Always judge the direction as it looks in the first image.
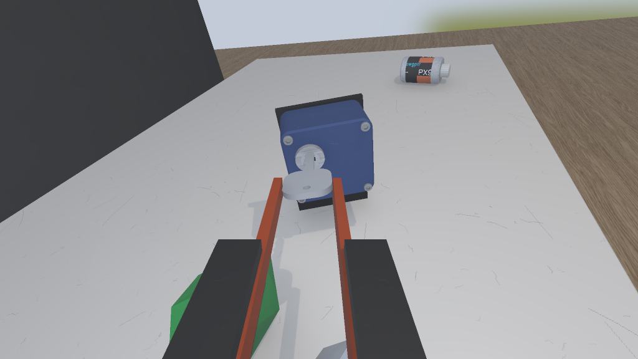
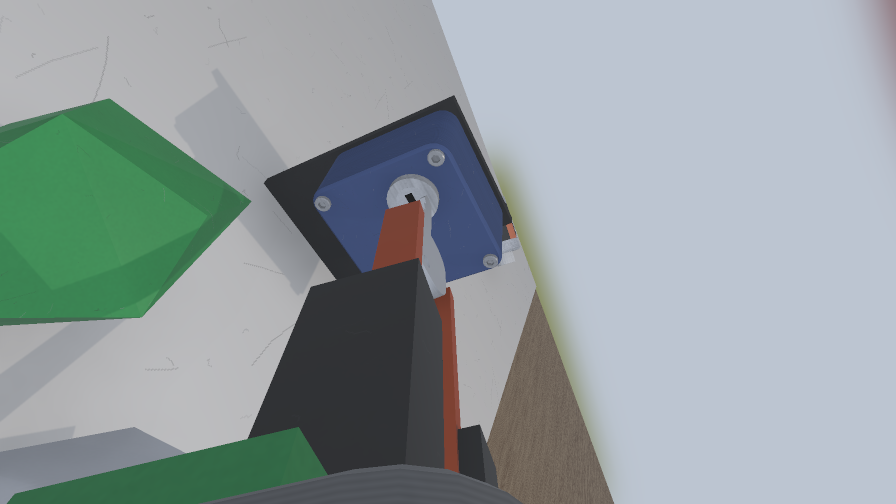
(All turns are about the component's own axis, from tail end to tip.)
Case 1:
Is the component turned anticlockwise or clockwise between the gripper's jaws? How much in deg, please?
Anticlockwise, 9 degrees

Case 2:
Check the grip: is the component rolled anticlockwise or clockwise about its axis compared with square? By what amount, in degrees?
Anticlockwise, 9 degrees
